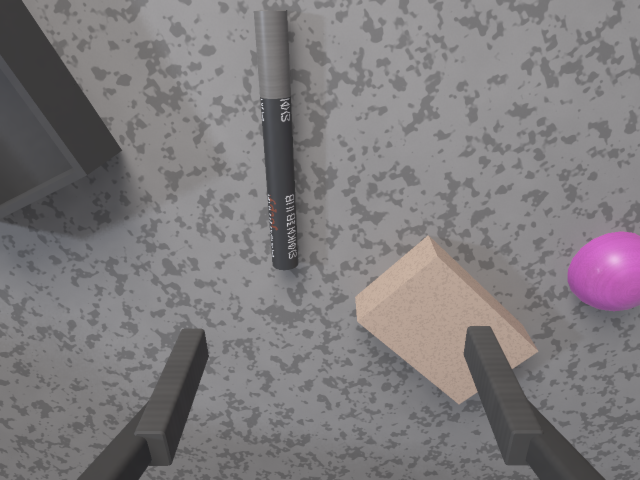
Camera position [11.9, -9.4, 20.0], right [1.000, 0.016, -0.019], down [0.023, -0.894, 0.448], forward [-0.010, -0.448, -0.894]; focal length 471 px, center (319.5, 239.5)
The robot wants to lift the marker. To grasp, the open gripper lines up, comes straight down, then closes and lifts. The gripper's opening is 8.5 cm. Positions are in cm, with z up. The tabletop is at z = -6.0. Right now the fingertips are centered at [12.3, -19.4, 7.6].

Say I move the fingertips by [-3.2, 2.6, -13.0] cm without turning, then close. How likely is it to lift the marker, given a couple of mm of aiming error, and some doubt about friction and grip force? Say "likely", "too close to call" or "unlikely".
likely
